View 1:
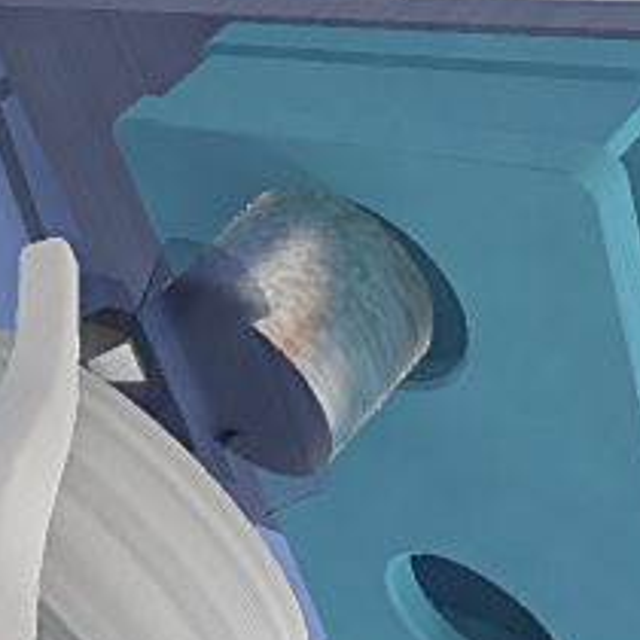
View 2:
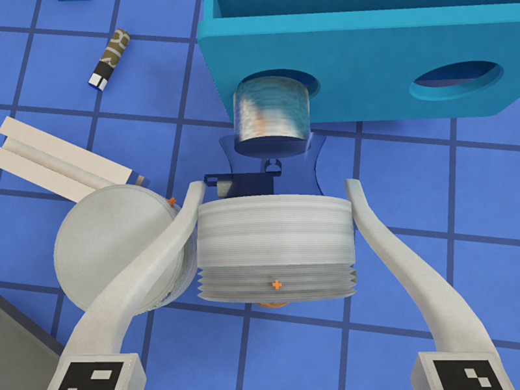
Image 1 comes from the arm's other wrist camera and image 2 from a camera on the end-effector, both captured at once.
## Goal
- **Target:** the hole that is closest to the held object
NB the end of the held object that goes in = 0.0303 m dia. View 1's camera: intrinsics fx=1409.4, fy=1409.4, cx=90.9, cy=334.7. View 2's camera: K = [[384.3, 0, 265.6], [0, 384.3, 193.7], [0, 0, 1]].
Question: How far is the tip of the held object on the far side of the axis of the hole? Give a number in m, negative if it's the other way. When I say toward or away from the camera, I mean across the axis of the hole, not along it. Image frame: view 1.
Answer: -0.0006
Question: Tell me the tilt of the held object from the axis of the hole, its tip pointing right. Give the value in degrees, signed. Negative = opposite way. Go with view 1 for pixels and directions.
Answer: -0.5
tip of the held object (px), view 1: (339, 275)
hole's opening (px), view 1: (360, 295)
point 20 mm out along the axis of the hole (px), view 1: (269, 390)
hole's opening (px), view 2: (278, 89)
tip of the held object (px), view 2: (270, 93)
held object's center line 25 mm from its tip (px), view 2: (272, 152)
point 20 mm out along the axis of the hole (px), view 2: (279, 137)
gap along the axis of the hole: 0.0003 m
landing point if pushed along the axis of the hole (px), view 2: (270, 92)
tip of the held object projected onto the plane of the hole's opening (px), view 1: (341, 273)
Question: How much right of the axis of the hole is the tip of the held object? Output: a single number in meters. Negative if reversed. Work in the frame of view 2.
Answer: -0.0032
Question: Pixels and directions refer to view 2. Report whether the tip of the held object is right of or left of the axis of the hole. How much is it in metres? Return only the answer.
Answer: 0.0032 m left
